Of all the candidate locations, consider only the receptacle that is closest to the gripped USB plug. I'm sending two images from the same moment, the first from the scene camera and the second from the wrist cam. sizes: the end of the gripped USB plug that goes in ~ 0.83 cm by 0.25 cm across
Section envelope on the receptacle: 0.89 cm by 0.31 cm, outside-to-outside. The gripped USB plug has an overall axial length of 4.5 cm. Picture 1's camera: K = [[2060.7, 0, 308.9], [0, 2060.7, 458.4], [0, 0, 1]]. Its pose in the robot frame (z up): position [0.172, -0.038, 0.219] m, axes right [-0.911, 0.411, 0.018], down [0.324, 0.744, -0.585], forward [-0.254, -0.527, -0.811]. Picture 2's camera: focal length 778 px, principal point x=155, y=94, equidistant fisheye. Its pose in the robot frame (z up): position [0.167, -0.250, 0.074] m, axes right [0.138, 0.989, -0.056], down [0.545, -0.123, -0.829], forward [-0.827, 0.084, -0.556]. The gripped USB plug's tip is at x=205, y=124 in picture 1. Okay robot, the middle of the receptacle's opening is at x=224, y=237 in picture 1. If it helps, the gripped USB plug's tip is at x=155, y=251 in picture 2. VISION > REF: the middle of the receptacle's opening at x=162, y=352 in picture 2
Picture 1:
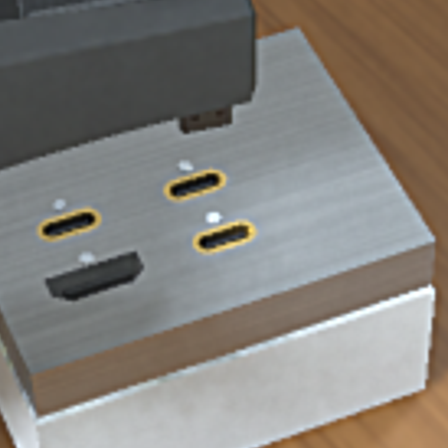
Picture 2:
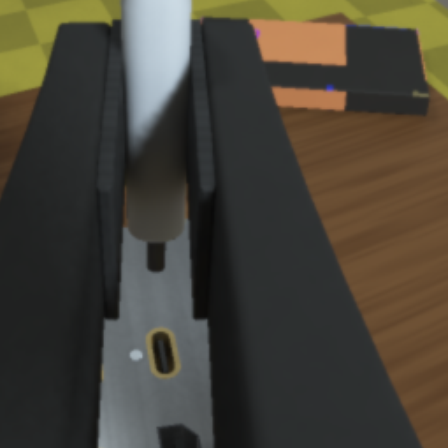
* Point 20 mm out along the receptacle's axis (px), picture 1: x=222, y=148
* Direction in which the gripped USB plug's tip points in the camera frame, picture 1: [-0.03, 0.54, 0.84]
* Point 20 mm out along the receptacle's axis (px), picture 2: x=155, y=268
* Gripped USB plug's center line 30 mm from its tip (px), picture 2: x=155, y=63
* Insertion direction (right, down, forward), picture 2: [0.06, 0.83, 0.56]
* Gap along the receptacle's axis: 0.0262 m
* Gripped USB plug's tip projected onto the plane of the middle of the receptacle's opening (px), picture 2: x=165, y=365
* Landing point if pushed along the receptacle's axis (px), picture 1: x=209, y=242
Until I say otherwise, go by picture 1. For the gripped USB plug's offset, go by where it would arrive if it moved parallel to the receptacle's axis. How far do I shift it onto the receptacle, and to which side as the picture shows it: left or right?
2.5 mm to the right
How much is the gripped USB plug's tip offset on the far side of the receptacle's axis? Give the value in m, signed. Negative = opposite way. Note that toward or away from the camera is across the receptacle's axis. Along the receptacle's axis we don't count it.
-0.0010
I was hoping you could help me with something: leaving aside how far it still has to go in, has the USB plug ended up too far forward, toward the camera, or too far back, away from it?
forward
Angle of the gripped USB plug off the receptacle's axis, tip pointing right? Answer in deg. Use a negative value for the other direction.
-1
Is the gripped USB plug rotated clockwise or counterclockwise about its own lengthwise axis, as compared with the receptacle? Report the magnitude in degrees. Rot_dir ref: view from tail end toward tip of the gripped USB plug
Clockwise, 8 degrees
